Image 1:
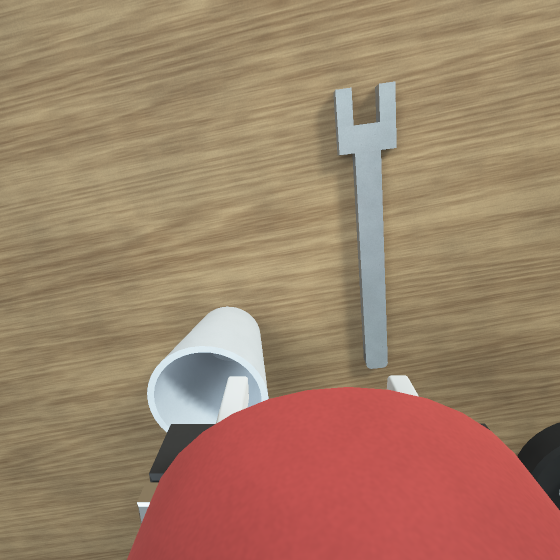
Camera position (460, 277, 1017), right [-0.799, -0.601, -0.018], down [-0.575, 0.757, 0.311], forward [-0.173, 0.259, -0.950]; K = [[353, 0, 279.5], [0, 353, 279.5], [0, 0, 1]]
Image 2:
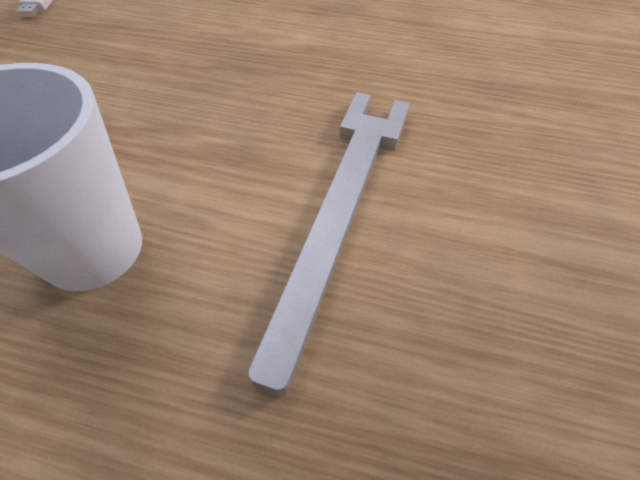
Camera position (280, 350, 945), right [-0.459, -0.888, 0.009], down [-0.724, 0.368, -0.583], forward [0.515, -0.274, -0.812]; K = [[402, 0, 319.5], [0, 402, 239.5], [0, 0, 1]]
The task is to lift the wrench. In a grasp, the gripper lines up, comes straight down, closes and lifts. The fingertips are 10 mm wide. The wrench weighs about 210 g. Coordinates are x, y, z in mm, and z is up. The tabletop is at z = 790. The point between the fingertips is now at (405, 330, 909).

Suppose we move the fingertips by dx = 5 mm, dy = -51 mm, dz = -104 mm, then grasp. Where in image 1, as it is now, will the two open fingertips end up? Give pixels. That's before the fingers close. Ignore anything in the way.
(309, 220) and (391, 219)

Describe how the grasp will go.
The fingers miss it, and close on air.

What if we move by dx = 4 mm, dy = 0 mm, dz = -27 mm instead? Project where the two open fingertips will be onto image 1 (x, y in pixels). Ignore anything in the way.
(247, 343) and (361, 342)

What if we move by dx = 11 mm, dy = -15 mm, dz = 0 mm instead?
(247, 341) and (391, 340)
